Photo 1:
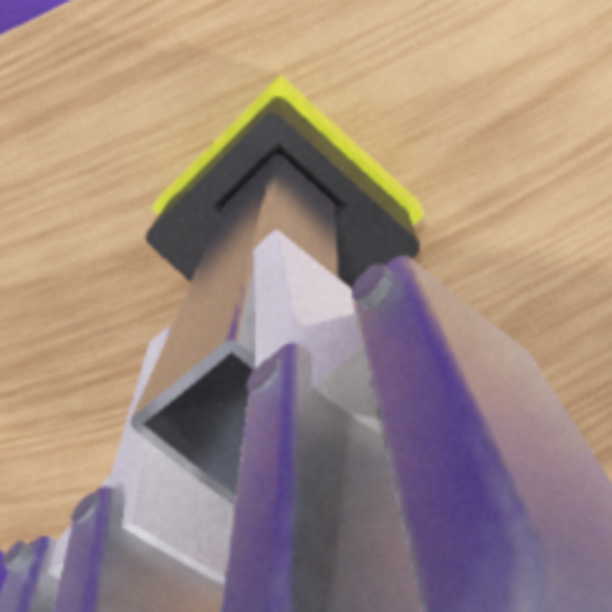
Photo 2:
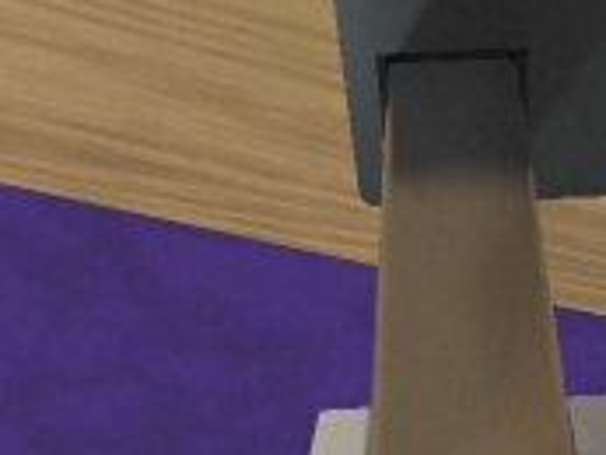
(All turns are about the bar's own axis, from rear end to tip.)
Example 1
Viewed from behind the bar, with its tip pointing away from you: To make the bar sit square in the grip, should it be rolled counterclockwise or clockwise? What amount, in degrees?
0 degrees
